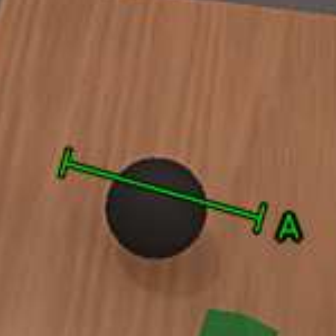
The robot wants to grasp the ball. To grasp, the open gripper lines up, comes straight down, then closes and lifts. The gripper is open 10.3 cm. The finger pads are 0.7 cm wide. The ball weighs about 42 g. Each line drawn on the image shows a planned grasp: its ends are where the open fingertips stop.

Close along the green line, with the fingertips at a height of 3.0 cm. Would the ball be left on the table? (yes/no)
no
